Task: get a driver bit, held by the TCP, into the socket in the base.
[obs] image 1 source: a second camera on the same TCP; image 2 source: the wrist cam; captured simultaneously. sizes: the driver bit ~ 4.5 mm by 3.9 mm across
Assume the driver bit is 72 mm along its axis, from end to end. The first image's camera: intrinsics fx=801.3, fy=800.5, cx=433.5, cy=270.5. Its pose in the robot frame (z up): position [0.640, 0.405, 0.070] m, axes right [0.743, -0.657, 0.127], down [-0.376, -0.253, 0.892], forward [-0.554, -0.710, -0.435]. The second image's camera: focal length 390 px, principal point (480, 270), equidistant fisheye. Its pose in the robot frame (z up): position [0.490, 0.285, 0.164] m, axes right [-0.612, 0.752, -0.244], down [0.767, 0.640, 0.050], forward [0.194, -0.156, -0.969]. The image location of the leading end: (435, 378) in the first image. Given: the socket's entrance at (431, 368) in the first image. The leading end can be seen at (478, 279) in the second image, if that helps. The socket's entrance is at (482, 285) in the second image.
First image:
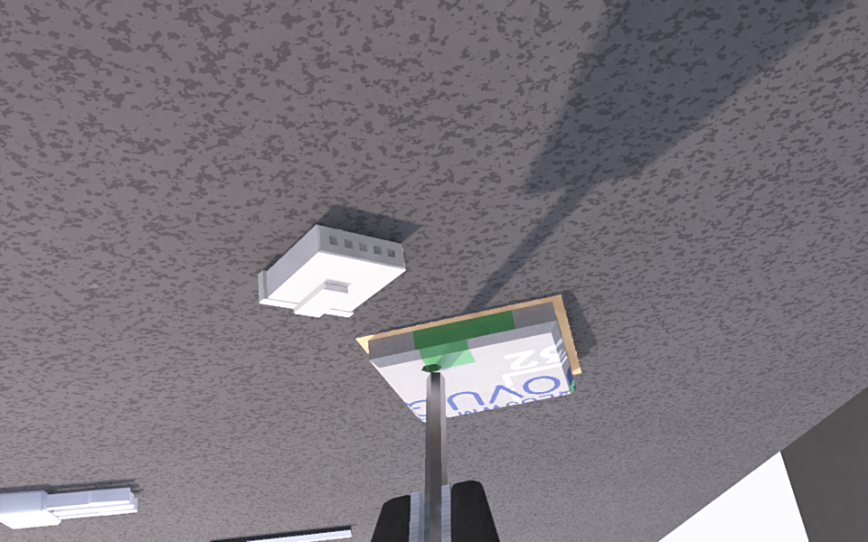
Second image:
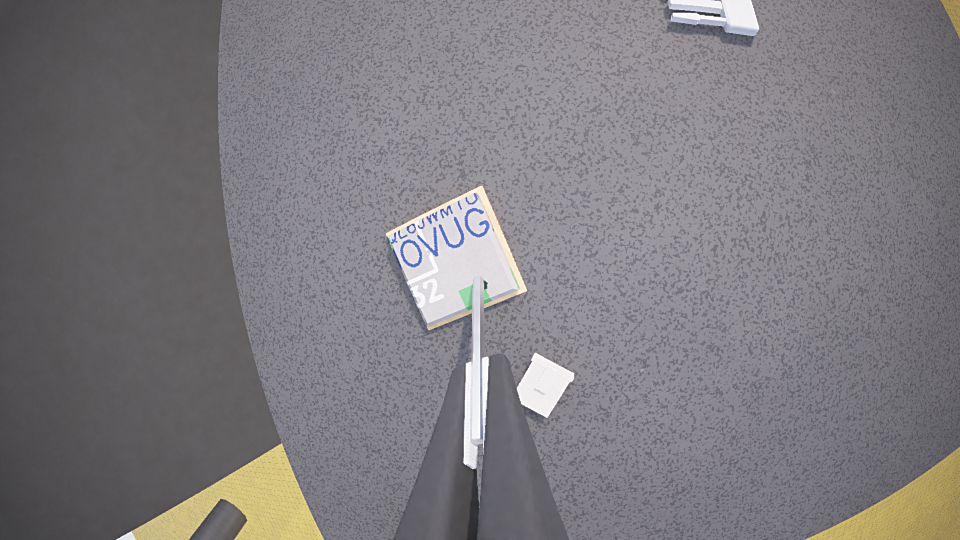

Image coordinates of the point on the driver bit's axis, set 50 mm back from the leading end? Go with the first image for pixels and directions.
(436, 531)
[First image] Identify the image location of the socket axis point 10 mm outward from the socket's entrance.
(436, 407)
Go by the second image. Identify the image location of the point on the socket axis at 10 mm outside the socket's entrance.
(476, 289)
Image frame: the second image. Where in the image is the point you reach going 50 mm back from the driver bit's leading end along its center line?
(477, 380)
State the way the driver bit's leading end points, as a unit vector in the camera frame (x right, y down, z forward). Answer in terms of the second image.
[0.00, -0.62, 0.78]
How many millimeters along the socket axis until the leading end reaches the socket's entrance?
1.5 mm
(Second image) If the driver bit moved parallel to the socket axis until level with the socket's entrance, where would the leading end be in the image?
(479, 278)
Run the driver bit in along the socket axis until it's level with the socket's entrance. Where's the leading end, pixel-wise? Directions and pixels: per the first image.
(435, 372)
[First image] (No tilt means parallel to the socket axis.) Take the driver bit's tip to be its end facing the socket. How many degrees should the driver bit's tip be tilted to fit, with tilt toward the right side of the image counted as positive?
-4°
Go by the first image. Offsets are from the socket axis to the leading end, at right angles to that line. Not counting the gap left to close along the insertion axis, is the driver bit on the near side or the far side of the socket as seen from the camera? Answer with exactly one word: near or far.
far
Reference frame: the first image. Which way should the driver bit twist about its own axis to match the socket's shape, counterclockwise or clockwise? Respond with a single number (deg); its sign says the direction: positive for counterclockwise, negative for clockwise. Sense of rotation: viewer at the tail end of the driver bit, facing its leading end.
15
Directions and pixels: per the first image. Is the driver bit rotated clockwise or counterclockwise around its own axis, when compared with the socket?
clockwise
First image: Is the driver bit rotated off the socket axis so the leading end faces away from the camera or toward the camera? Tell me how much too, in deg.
away, 33 deg
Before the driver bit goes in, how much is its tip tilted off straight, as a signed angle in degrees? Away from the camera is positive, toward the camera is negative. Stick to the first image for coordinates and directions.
+33°
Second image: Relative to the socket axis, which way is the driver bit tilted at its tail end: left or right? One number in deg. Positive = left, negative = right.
-10
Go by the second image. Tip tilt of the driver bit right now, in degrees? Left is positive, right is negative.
+10°
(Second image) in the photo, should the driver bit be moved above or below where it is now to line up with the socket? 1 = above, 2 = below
2
